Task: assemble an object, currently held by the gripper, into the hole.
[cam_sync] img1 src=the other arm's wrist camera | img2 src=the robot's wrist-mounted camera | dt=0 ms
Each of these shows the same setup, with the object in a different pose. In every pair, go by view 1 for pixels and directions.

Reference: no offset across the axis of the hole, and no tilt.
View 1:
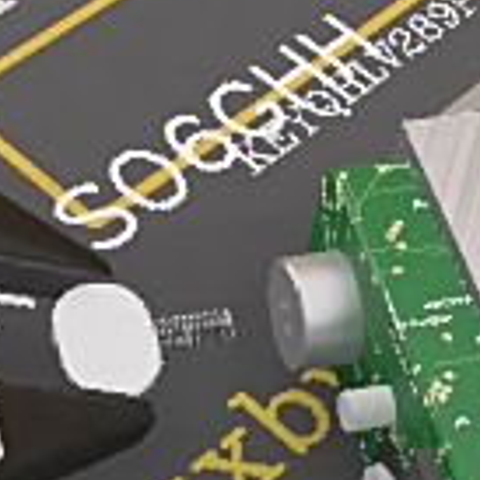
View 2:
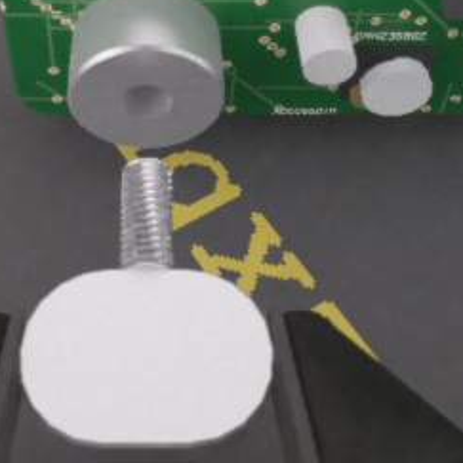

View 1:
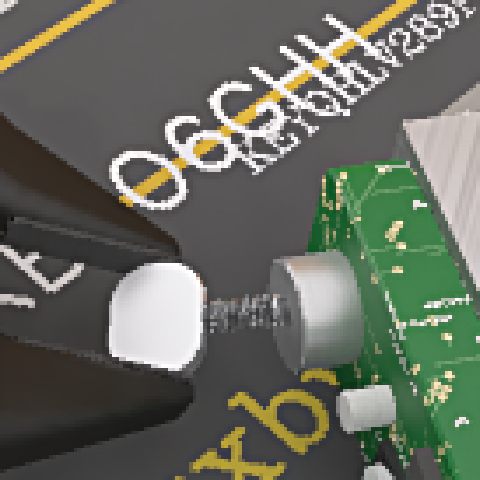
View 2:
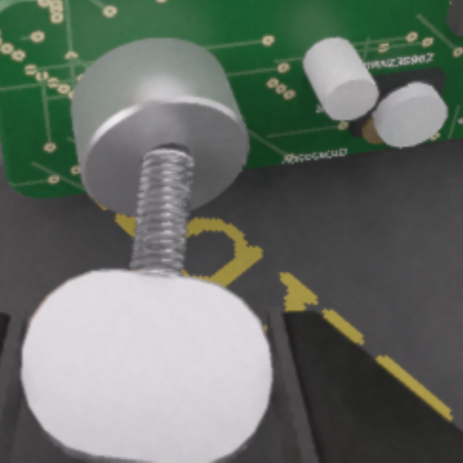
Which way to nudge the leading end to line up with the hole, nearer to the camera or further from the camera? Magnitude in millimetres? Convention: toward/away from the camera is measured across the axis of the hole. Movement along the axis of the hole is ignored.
Further, 1.3 mm
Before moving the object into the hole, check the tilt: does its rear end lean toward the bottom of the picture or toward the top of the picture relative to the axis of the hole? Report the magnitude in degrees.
Up, 3 degrees
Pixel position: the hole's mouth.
(285, 316)
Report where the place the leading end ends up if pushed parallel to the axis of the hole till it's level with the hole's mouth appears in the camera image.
(287, 308)

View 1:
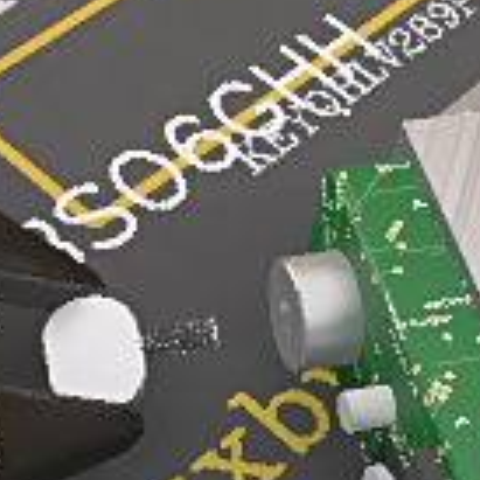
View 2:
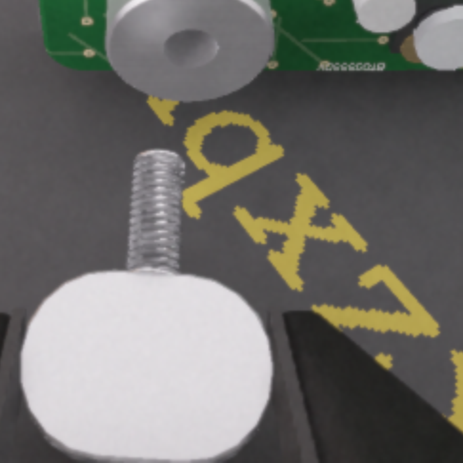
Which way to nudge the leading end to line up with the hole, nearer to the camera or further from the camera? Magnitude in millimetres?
Nearer, 6.6 mm
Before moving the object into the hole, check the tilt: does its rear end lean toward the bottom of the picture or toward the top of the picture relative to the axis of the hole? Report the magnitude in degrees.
Down, 2 degrees
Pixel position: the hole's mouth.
(285, 316)
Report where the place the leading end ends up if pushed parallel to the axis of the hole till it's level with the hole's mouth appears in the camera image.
(274, 323)
